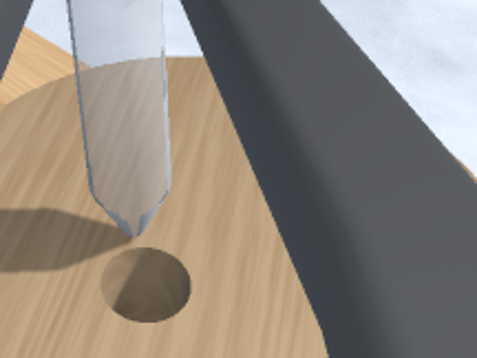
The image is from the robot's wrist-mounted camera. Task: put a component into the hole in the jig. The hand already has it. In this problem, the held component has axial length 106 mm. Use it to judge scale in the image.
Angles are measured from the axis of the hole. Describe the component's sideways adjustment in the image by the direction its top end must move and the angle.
Right, 3.3°

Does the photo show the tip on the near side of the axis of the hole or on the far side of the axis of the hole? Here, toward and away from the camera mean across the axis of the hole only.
Far side

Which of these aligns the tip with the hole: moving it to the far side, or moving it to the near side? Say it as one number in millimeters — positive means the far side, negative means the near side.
-11.2

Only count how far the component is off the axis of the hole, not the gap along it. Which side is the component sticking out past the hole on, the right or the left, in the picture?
left

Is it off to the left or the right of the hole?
left

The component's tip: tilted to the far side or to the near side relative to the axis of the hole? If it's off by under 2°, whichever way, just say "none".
Far side
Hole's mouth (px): (145, 283)
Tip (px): (134, 228)
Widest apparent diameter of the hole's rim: 91 px
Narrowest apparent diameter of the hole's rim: 75 px
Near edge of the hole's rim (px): (145, 322)
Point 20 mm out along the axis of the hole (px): (146, 202)
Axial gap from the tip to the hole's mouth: 2.1 mm
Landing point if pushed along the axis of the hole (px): (133, 236)
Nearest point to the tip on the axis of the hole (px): (145, 275)
